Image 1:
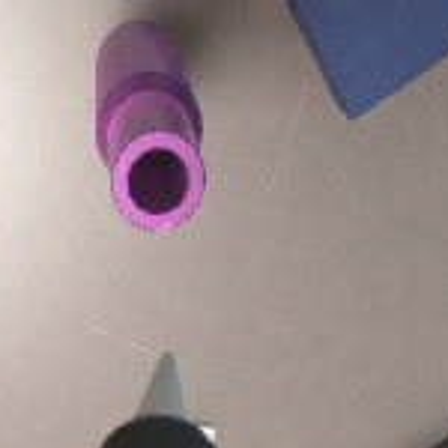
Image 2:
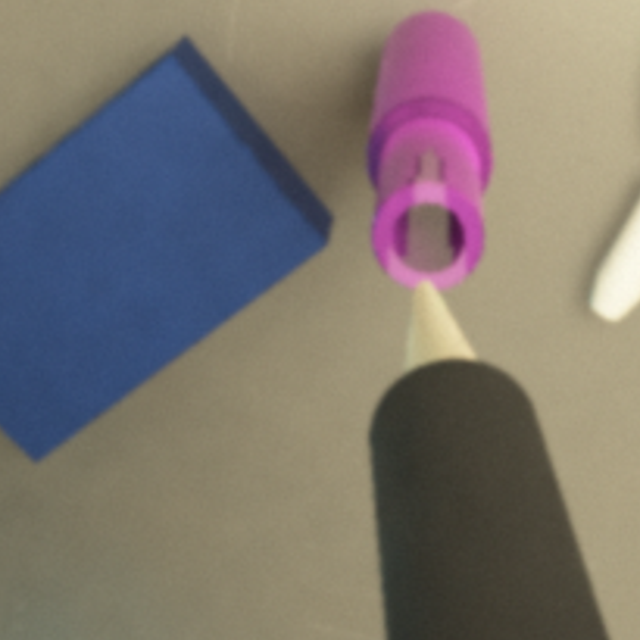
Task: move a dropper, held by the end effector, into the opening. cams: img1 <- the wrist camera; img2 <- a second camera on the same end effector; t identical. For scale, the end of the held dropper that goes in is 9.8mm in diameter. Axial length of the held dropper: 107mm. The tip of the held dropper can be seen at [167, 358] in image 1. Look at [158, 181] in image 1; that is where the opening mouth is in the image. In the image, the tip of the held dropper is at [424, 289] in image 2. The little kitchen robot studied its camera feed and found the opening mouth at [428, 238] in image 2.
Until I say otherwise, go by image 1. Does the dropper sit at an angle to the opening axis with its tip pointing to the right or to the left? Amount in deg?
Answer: Right, 4°

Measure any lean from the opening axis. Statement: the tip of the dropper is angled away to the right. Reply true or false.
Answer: true

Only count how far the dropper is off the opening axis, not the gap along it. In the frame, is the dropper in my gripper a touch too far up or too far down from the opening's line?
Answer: down

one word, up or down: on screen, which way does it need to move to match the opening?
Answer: up

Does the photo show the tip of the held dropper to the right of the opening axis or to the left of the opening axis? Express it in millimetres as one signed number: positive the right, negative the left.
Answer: -1
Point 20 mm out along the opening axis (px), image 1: [163, 212]
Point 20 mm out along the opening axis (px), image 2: [427, 286]
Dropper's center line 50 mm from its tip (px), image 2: [468, 507]
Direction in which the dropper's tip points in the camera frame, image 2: [-0.11, -0.48, 0.87]
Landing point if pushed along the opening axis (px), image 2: [427, 159]
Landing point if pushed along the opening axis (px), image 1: [152, 250]
